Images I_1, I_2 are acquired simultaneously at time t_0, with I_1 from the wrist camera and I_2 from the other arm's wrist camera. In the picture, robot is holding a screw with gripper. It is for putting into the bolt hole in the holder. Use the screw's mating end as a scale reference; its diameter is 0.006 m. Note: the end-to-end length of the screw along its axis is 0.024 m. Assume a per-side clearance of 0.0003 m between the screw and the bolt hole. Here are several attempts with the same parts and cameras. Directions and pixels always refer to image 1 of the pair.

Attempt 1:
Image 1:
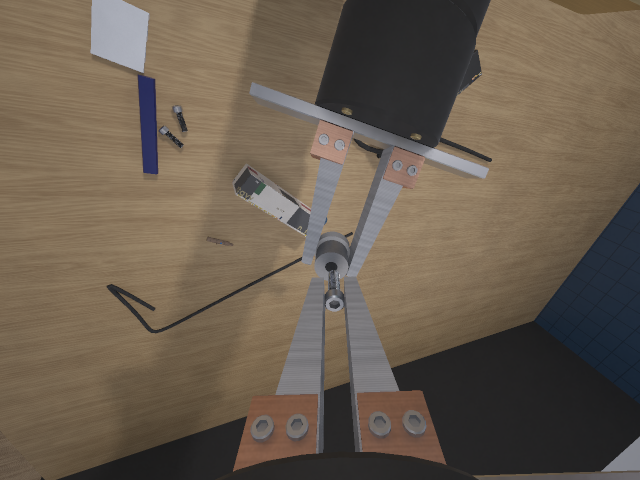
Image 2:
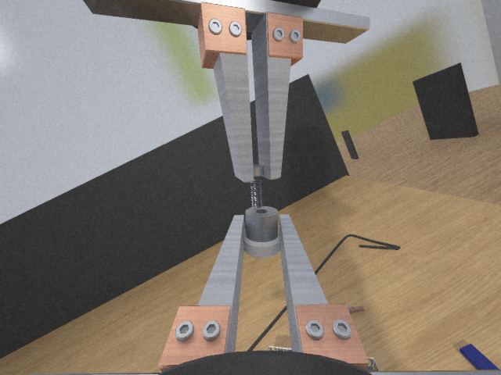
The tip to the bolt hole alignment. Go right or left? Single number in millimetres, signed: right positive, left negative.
-1

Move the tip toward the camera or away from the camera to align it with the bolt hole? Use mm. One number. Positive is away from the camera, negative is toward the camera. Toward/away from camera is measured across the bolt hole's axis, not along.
-4

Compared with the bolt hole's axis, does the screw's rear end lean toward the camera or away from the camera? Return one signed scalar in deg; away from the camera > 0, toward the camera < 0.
0.0

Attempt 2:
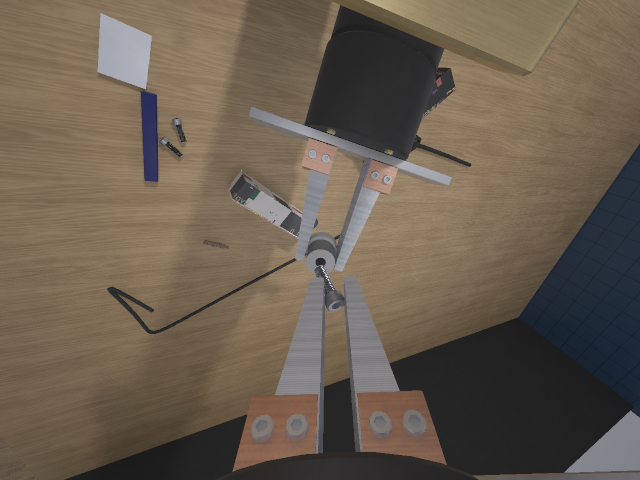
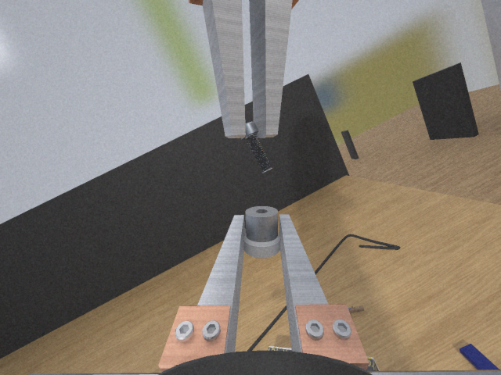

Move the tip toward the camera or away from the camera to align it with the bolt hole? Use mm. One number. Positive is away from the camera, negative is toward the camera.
11

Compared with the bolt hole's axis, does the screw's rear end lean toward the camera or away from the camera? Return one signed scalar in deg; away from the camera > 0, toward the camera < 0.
14.9

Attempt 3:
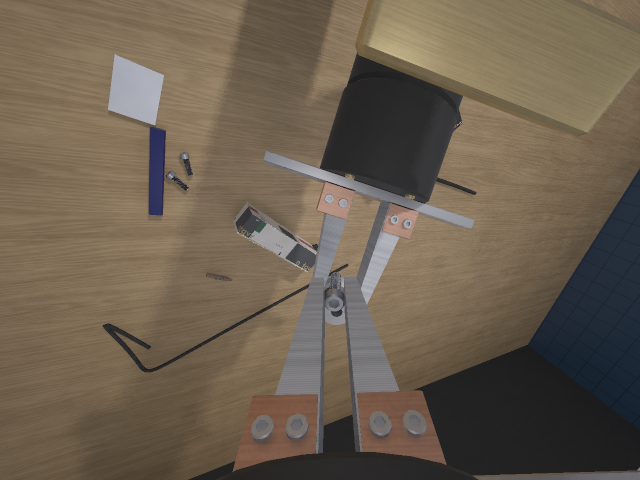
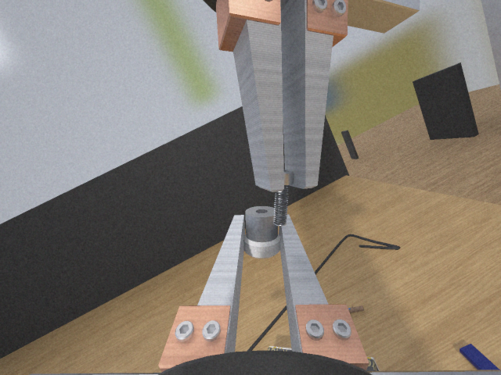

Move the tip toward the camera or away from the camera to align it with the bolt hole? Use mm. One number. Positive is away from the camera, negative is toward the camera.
24

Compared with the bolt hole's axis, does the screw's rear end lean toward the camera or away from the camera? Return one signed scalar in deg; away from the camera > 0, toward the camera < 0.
0.4

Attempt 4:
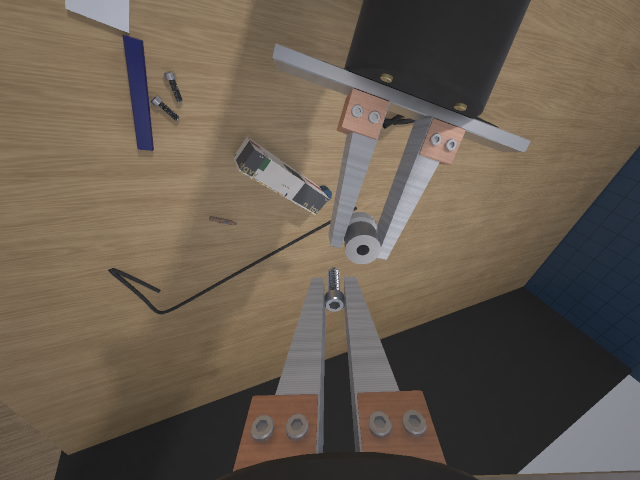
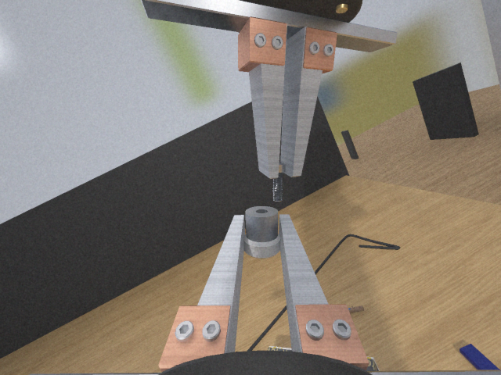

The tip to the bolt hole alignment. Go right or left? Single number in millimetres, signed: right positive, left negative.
16

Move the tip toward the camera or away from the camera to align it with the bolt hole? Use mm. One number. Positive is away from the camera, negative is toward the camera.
-11

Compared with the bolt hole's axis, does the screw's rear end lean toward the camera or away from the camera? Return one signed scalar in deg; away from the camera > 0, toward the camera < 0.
0.0
